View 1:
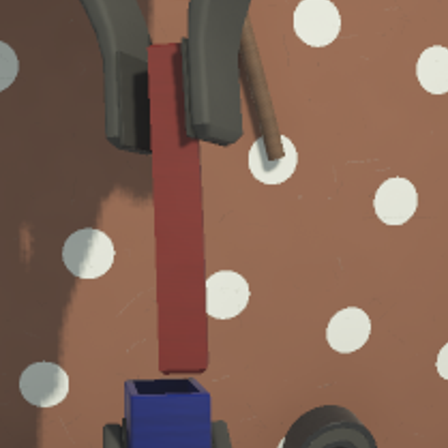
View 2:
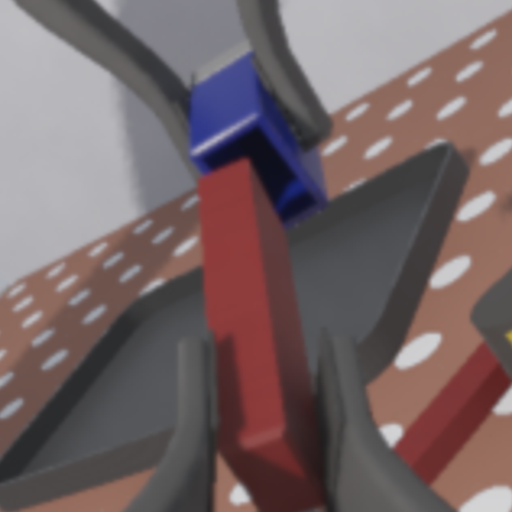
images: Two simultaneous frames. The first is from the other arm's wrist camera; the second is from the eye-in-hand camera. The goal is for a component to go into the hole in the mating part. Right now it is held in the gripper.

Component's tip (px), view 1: (185, 371)
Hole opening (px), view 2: (260, 181)

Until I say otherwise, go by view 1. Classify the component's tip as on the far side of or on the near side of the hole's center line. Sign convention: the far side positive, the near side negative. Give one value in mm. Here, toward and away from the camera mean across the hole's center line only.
0.6
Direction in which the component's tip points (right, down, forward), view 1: [0.02, 0.98, -0.21]
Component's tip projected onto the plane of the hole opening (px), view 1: (185, 385)

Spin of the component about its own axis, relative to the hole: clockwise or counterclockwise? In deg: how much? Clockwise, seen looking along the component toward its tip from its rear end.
Clockwise, 9.9°

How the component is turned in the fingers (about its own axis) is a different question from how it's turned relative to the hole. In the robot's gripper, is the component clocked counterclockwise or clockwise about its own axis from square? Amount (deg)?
Counterclockwise, 25.2°
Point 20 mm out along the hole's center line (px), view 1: (163, 284)
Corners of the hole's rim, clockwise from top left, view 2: (200, 158), (258, 123), (318, 203), (262, 235)
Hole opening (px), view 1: (164, 386)

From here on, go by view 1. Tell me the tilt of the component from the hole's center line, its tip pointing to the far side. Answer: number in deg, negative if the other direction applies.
-3.1
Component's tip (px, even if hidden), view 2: (241, 202)

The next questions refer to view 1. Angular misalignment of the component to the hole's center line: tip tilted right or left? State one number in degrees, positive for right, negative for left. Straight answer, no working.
0.7
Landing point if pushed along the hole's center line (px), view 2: (240, 194)

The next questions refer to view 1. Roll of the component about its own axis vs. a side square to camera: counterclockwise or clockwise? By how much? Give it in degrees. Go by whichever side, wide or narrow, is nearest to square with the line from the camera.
Clockwise, 3.0°

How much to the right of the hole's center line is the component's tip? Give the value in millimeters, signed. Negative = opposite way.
4.0

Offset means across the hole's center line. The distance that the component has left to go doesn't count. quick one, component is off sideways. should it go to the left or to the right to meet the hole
to the left
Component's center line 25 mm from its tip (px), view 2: (252, 293)
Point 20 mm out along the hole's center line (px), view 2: (266, 245)
